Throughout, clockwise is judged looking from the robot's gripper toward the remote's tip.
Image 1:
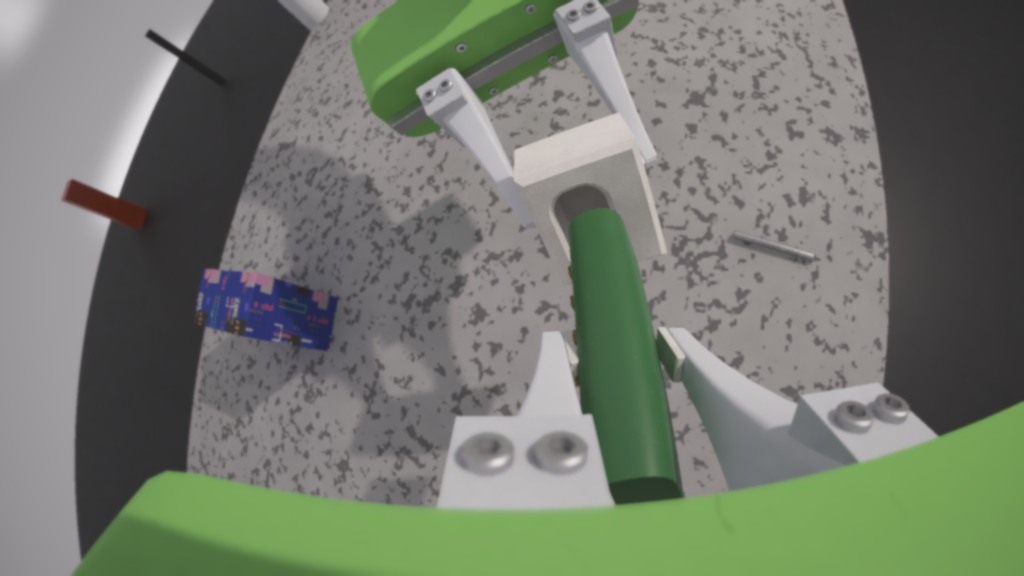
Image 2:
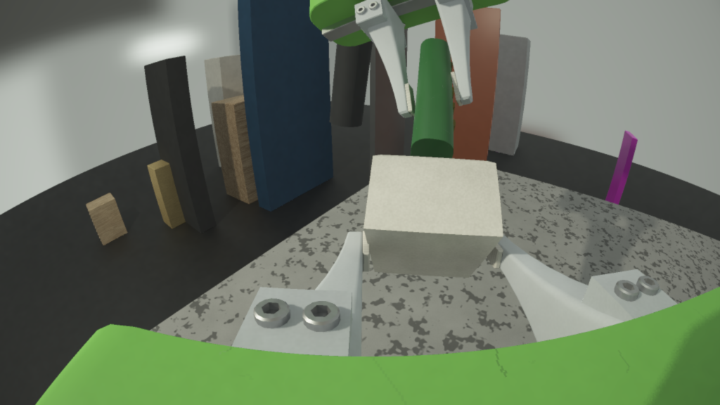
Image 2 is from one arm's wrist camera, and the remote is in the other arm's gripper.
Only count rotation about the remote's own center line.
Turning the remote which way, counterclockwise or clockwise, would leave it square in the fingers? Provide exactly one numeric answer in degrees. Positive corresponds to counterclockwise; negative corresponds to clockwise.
-24
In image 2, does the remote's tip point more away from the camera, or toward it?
toward
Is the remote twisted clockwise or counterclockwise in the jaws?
counterclockwise
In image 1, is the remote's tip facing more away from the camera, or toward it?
away
